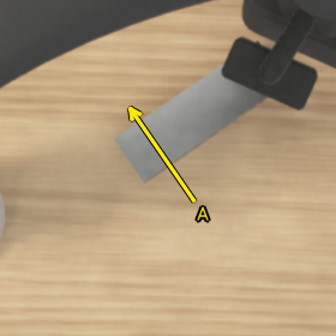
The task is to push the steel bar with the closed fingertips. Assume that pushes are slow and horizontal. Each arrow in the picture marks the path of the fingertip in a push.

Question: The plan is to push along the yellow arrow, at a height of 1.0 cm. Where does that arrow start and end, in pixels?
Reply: From (193, 200) to (130, 108)

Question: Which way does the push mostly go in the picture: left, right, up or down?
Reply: up

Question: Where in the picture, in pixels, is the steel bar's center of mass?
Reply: (201, 111)

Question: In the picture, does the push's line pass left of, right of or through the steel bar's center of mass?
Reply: Left of it

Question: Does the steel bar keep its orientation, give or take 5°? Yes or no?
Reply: No
